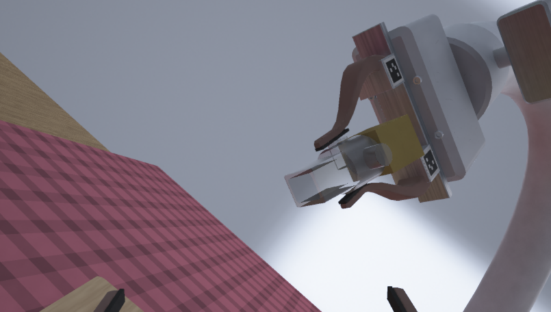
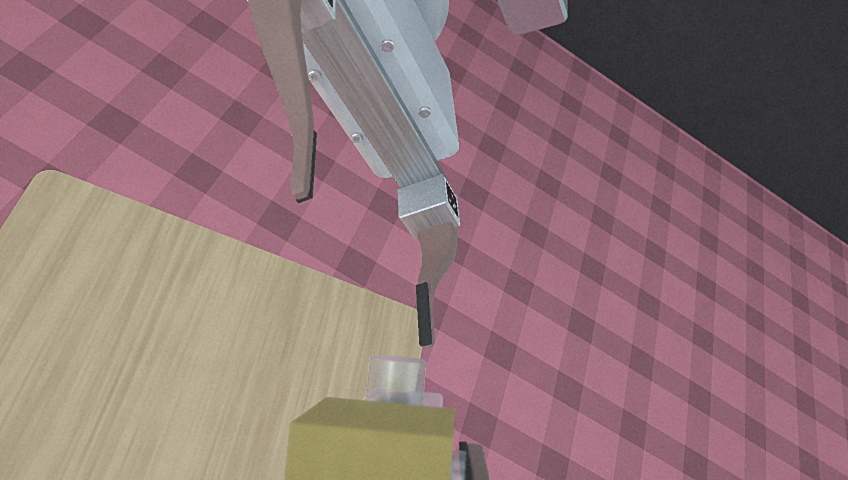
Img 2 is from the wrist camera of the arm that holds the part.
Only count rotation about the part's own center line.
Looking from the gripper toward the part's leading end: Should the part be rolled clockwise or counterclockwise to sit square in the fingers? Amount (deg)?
5° counterclockwise

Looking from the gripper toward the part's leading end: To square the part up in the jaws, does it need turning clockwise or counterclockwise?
Counterclockwise

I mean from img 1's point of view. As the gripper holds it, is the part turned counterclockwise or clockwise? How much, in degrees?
5° counterclockwise

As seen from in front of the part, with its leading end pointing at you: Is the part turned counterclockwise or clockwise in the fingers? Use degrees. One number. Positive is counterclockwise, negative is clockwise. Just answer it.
5
